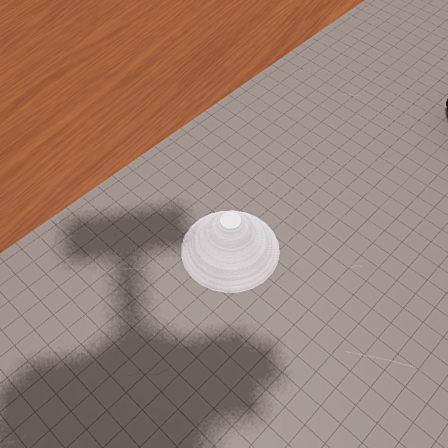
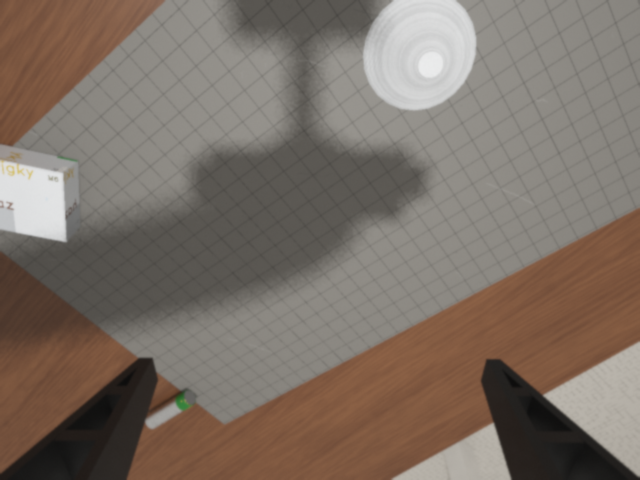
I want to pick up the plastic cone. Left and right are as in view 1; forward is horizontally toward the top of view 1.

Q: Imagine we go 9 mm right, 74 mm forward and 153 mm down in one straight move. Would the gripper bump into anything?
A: No.
